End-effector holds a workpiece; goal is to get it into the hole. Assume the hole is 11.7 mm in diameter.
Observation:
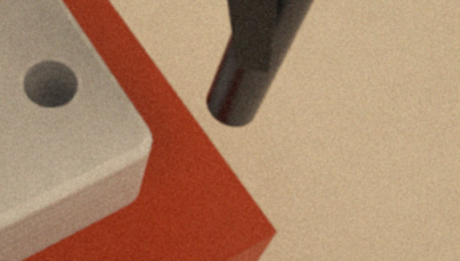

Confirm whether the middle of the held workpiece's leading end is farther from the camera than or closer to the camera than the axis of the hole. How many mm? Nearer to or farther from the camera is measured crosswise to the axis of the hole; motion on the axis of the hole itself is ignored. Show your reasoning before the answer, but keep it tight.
Bottom at (231, 103), hole at (50, 81)
Gap along the axis ≈ 8.4 mm
Pushed straight in, it lands at (223, 124)
Its miss has a component of 3.2 px closer to the camera
Scale that way ≈ 4.15 px/mm
Offset = 3.2 / 4.15 = 0.8 mm
So: 0.8 mm closer
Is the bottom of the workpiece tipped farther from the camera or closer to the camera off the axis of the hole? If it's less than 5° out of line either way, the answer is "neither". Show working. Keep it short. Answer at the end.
If it were straight, the workpiece would be seen about 33° from end-on
It's seen about 33° from end-on
Its rear end leans 33 - 33 = 0°
So: neither
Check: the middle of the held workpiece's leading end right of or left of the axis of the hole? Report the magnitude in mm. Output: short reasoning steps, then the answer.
Bottom at (231, 103), hole at (50, 81)
Gap along the axis ≈ 8.4 mm
Pushed straight in, it lands at (223, 124)
Its miss has a component of 177.7 px right
Scale that way ≈ 4.85 px/mm
Offset = 177.7 / 4.85 = 36.6 mm
So: 36.6 mm right
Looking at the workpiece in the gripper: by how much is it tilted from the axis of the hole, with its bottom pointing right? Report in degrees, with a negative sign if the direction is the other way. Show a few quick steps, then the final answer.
Bottom at (231, 103)
10 mm back along its center line: (243, 77)
If it were straight, that would be at (242, 76)
The difference has a component of 0.8 px right
At about 5.53 px/mm, that's 0.8 / 5.53 = 0.1 mm
Its rear end leans asin(0.1 / 10) = 1° that way, so its bottom points left
So: -1
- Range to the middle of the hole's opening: 16.0 cm
